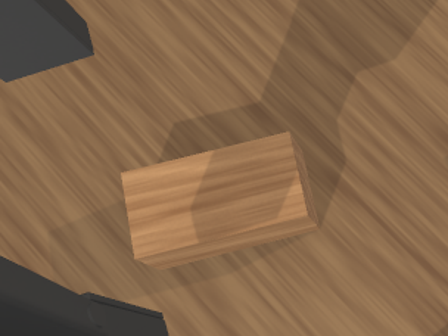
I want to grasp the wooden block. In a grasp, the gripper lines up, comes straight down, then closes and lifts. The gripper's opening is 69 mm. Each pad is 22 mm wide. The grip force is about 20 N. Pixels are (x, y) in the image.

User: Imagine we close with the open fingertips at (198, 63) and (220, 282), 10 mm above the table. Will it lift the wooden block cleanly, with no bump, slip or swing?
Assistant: Yes
